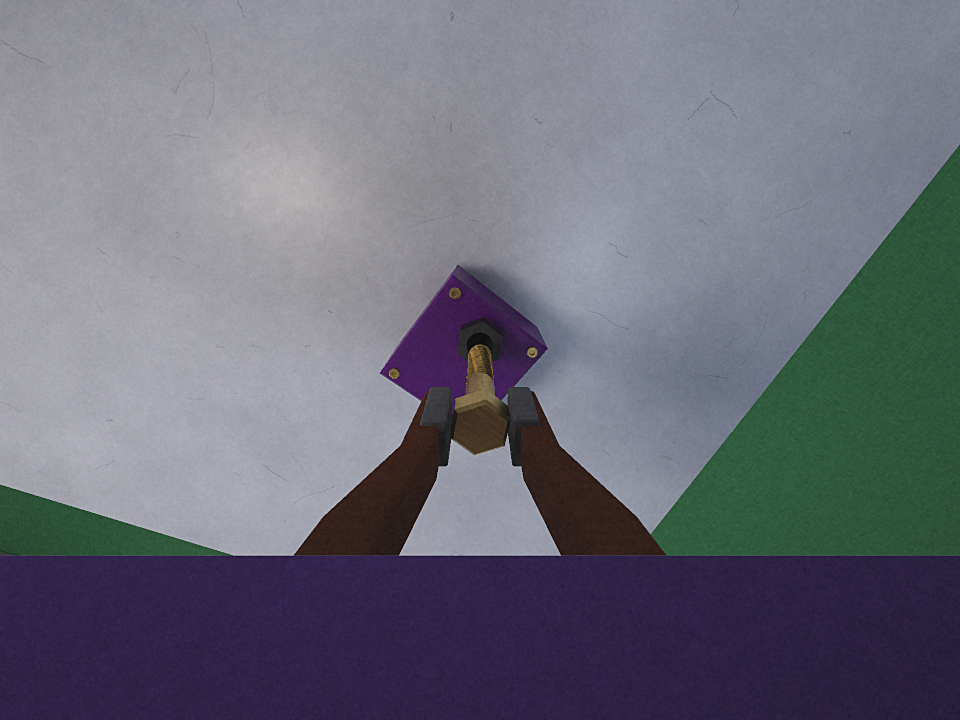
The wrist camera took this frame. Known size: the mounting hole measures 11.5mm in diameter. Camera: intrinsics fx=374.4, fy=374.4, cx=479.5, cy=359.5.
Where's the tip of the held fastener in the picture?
(480, 355)

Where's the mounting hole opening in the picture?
(479, 345)

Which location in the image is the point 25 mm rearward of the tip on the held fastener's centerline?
(480, 379)

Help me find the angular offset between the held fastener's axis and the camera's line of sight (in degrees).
20

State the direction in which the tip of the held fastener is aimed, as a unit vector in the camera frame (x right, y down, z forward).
[0.00, -0.35, 0.94]

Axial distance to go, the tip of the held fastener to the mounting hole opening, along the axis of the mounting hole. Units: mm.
7.4 mm

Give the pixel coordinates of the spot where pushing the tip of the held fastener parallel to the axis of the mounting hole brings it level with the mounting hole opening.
(480, 349)

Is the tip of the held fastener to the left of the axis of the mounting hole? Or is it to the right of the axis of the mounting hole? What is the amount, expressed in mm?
0.2 mm right

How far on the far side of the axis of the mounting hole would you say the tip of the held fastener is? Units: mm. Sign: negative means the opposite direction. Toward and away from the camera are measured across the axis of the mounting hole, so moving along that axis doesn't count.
1.9

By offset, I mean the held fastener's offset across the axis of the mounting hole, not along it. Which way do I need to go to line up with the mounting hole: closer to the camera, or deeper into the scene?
Closer to the camera.

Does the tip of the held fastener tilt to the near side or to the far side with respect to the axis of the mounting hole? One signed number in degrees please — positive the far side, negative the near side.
0
